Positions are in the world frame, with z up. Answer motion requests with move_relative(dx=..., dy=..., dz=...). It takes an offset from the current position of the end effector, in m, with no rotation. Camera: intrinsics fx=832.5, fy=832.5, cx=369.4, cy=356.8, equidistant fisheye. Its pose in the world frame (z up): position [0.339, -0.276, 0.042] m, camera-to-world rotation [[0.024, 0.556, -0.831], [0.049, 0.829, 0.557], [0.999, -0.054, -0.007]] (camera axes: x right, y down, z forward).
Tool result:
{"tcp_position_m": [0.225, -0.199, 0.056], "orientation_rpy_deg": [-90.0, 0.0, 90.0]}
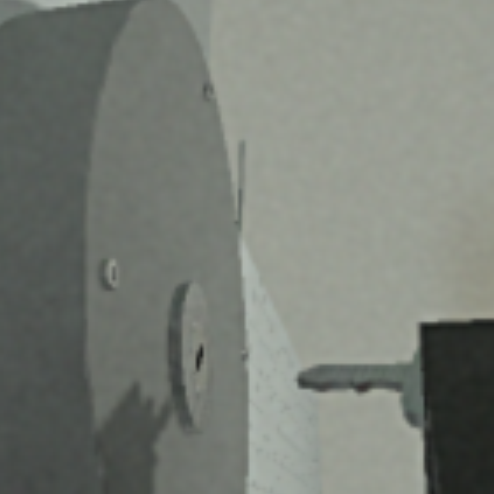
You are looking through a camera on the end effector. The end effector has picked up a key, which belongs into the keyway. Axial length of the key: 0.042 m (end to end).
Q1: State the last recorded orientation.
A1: [-90.0, 0.0, 90.0]
